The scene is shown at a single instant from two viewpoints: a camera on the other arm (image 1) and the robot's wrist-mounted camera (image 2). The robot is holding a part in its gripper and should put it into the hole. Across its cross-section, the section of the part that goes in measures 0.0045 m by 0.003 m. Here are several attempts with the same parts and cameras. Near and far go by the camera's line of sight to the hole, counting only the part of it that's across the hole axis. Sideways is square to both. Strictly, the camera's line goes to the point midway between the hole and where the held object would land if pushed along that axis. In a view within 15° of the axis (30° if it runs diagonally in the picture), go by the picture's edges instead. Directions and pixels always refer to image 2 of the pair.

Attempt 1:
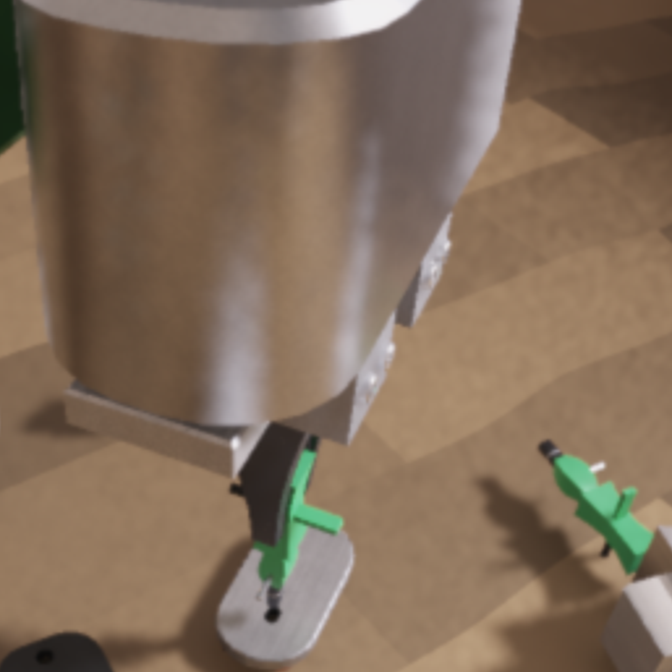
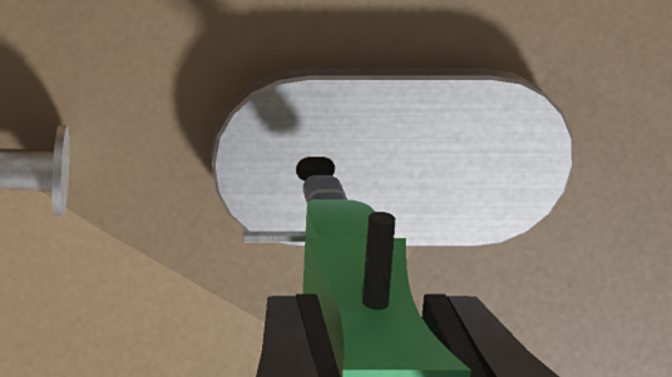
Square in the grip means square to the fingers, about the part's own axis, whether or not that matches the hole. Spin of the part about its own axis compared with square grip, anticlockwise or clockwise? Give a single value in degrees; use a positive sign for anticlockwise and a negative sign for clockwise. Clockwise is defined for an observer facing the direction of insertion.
0.0
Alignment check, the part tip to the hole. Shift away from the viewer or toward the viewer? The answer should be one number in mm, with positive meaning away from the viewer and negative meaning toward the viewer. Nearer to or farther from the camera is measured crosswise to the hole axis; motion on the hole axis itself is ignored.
0.0
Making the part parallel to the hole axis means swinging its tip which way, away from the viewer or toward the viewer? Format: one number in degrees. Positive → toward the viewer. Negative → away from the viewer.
0.0
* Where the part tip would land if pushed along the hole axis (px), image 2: (315, 169)

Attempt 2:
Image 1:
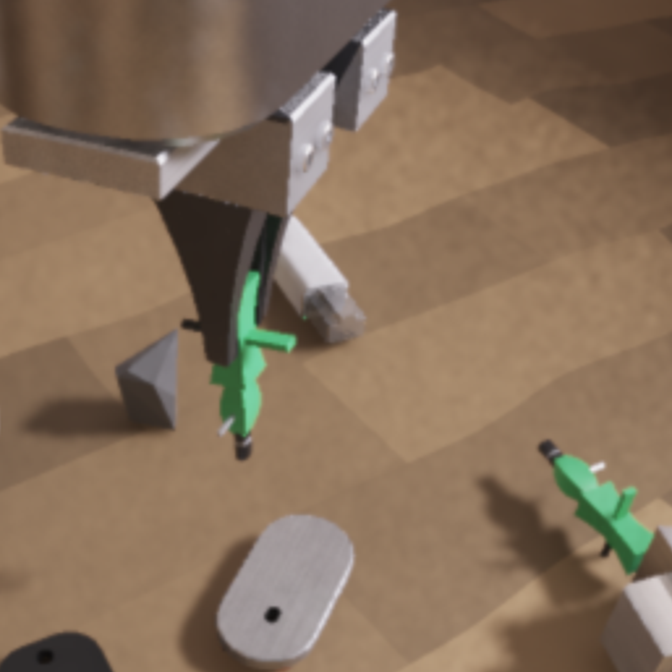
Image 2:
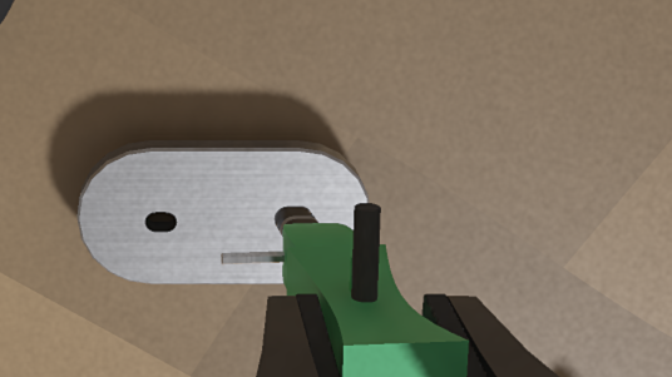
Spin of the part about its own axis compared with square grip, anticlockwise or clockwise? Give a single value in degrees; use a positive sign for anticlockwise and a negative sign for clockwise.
0.3
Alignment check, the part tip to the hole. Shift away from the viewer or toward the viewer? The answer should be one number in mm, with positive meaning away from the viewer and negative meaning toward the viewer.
12.8
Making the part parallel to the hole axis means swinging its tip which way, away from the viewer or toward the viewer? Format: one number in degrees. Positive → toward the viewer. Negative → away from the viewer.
7.4
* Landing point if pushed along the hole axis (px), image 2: (268, 129)

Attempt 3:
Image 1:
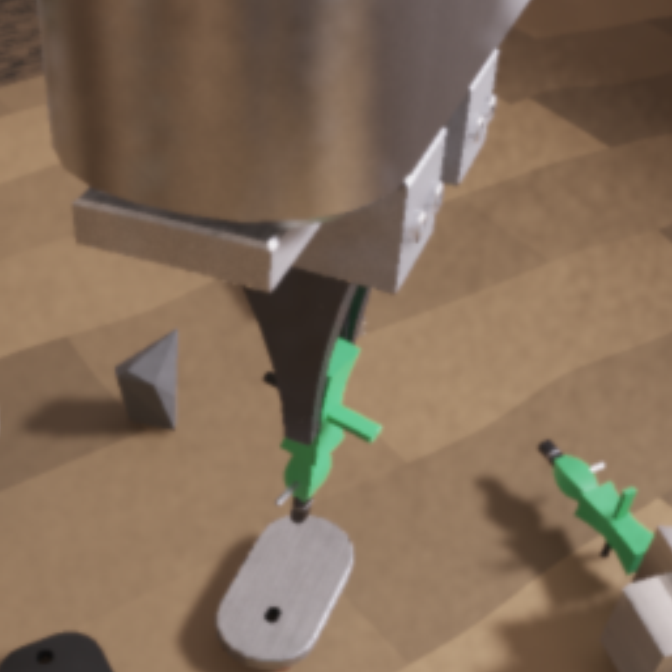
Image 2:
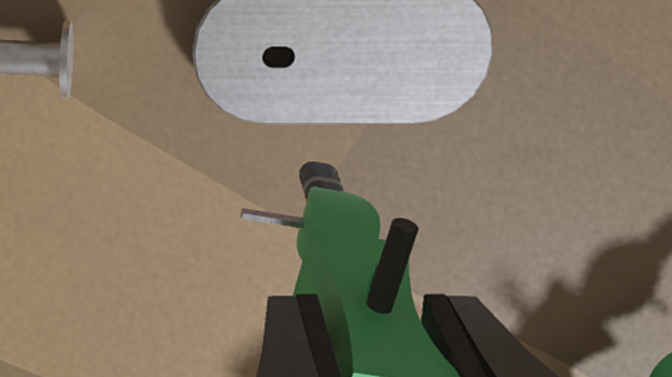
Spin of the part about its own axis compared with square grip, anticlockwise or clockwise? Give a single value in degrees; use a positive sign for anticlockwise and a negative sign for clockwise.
-10.8
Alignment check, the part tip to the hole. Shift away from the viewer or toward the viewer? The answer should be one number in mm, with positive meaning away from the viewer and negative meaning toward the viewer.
-3.4
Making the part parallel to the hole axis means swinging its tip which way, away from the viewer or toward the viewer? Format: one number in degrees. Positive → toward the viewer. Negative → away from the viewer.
-2.2
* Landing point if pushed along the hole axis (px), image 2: (284, 78)

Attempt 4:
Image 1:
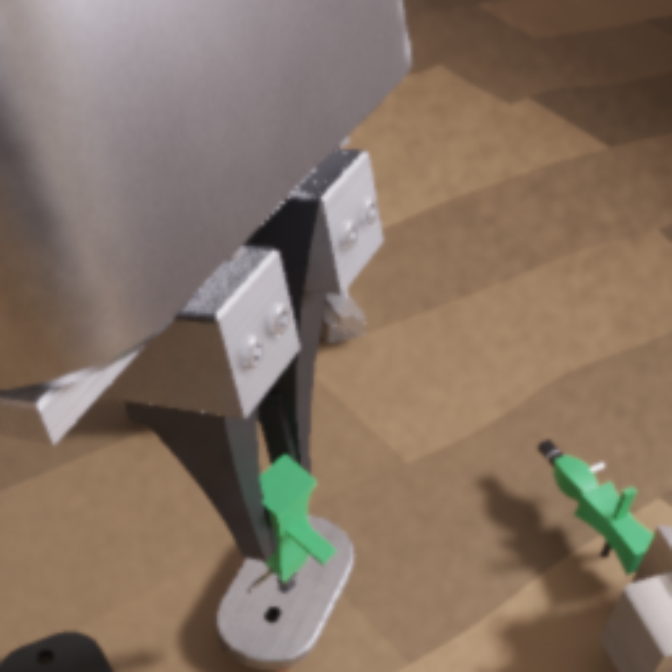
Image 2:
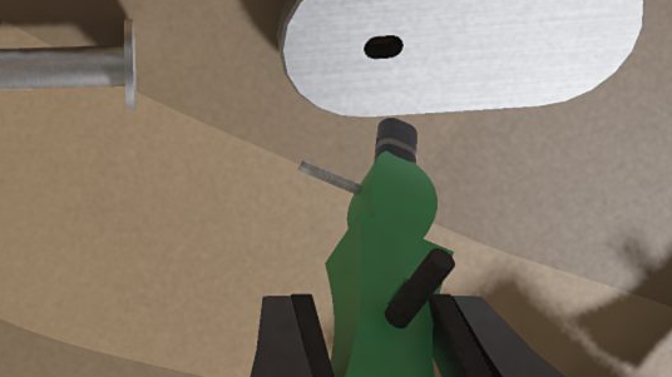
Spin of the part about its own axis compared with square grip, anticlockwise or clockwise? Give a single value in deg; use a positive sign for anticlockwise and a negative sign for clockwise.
-18.8
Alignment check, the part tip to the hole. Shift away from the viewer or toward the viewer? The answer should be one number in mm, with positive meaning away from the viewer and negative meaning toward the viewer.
-2.3
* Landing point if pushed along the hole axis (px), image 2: (374, 66)

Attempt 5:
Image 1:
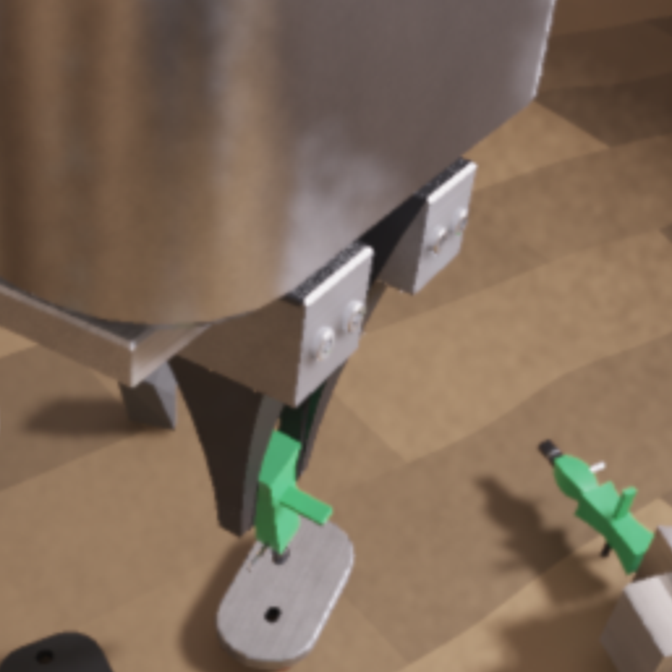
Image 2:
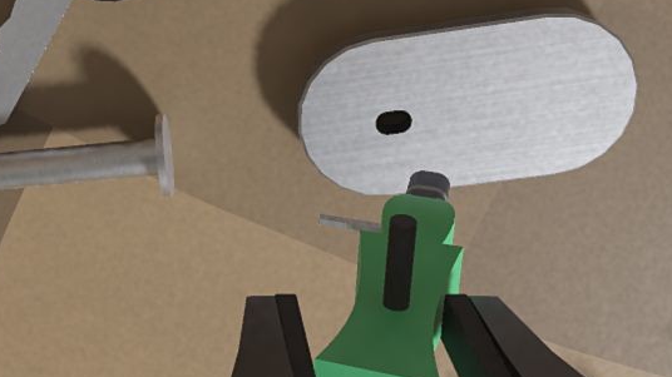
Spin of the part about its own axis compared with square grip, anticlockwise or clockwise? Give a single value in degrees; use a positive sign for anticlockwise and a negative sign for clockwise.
0.5
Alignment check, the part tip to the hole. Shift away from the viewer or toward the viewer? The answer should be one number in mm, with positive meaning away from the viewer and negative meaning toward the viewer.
-0.6
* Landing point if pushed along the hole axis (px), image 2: (402, 123)
